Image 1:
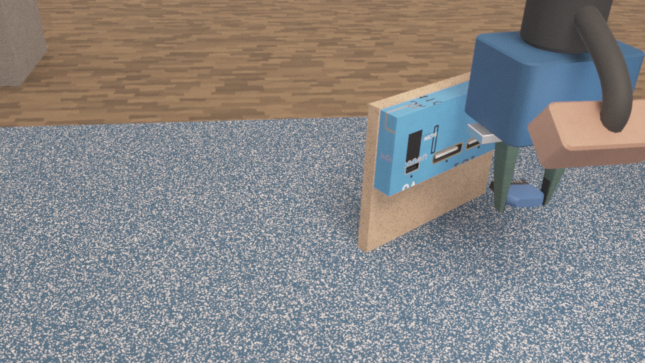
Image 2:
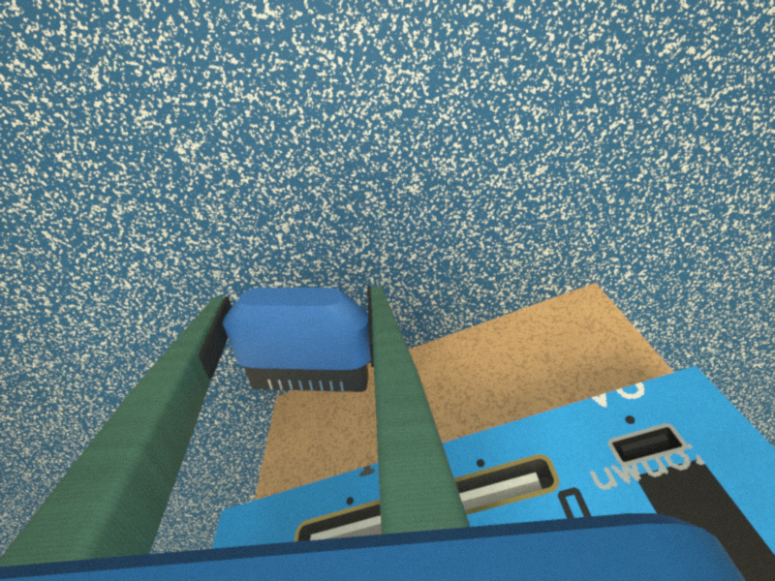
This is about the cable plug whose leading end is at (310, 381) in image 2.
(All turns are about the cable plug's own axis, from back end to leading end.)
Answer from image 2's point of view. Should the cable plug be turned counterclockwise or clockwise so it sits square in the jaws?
counterclockwise
